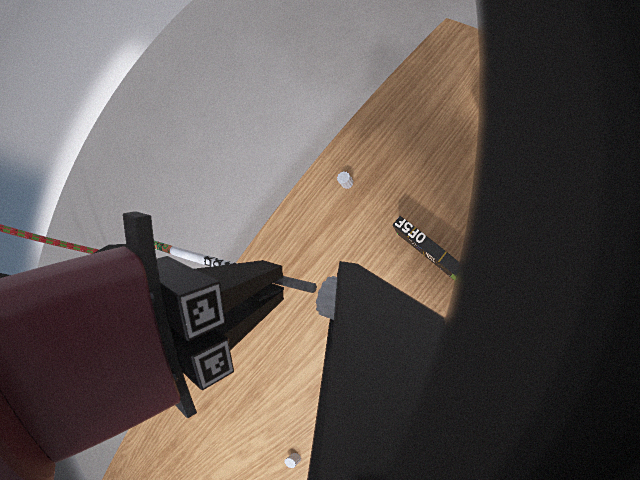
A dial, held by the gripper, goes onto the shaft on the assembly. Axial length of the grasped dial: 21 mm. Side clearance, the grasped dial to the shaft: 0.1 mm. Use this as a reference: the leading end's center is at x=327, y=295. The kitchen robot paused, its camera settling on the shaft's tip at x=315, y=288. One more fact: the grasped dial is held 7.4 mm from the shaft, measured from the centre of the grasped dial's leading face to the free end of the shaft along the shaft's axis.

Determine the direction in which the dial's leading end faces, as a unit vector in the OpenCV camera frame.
[-0.85, -0.18, 0.50]

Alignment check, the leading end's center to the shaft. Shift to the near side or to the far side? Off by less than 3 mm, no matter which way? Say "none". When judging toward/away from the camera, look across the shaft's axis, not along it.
none

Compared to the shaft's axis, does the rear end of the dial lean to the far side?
no

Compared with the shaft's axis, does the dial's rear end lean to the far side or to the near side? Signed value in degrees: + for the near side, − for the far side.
6

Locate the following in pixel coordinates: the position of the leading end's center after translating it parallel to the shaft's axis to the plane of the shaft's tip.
x=313, y=292

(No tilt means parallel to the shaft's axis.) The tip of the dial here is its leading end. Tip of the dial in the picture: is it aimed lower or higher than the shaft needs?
higher

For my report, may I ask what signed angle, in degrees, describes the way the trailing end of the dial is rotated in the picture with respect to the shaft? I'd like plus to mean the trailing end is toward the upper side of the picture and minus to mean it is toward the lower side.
-4°

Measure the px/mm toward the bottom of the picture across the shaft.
2.0

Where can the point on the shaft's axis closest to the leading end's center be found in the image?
x=328, y=291
